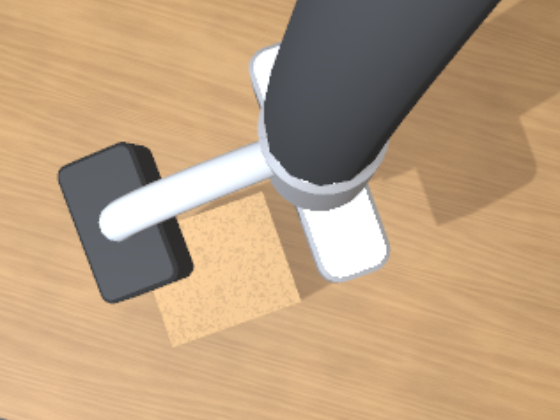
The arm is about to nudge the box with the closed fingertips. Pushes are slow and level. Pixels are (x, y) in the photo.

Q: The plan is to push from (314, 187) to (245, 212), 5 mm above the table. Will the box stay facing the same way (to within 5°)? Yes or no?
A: No

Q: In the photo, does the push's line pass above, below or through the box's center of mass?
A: Above it

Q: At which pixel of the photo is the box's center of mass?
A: (222, 270)

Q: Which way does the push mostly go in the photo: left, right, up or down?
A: left
